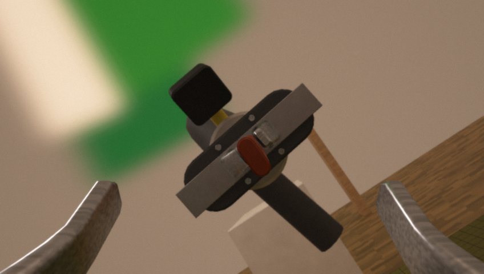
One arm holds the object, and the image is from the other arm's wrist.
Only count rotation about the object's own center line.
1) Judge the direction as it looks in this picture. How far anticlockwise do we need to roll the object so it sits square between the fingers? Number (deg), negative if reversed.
5

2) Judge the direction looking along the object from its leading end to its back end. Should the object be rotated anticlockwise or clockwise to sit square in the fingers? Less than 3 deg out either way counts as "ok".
Anticlockwise

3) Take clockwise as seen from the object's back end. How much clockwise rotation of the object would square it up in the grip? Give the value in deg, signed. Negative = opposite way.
5

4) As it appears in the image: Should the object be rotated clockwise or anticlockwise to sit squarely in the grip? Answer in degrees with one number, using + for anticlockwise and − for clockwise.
5
